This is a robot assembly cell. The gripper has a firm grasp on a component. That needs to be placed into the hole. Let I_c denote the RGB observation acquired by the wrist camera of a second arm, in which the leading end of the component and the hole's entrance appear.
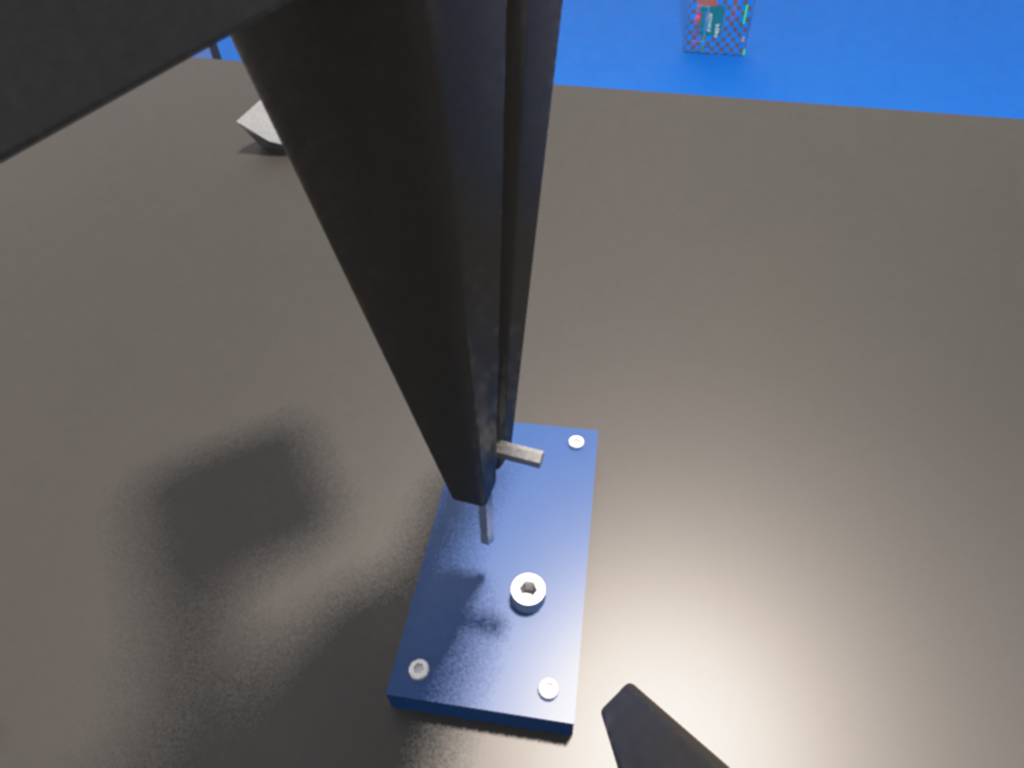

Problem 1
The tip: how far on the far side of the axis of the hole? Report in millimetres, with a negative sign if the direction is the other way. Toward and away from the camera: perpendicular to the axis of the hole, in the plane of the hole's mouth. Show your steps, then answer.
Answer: Tip at [486, 539], hole at [528, 588]
Gap along the axis ≈ 8.1 mm
Pushed straight in, it lands at [489, 558]
Its miss has a component of 33.2 px farther from the camera
Scale that way ≈ 4.15 px/mm
Offset = 33.2 / 4.15 = 8.0 mm
So: 8.0

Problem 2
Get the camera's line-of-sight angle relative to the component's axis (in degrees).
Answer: 31

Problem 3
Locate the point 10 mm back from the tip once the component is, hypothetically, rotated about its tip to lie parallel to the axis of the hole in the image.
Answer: [484, 513]

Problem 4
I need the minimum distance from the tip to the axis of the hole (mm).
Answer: 11.5
